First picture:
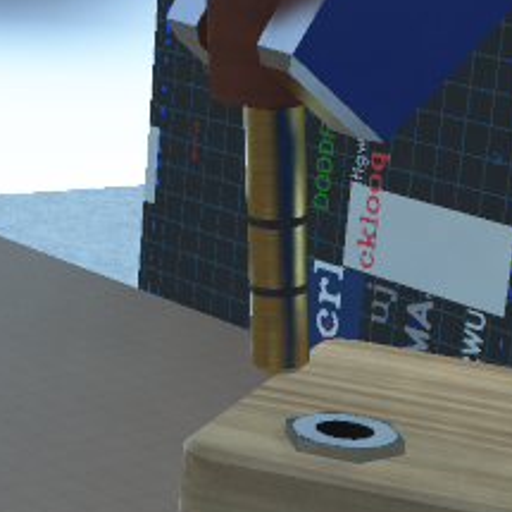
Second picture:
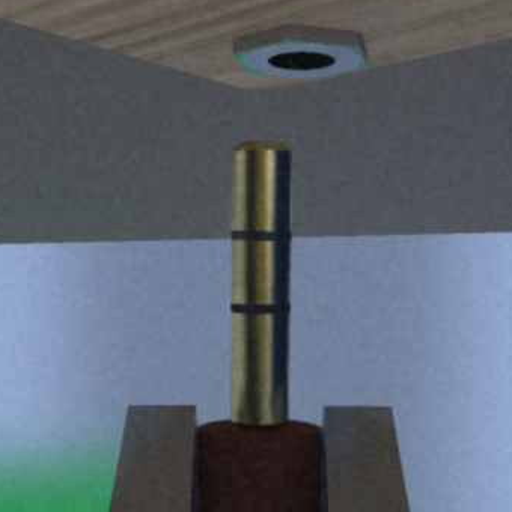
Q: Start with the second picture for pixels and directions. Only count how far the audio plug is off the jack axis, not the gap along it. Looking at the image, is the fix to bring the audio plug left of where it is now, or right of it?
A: The fix is to bring it right.
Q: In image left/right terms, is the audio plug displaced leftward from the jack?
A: Yes
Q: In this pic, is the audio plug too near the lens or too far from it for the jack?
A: Too far
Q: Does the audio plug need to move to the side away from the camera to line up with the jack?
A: No
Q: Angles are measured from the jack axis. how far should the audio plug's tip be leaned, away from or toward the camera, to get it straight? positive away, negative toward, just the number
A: +8°
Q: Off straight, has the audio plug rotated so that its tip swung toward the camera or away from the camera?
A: Toward the camera
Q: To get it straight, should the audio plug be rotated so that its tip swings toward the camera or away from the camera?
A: Away from the camera
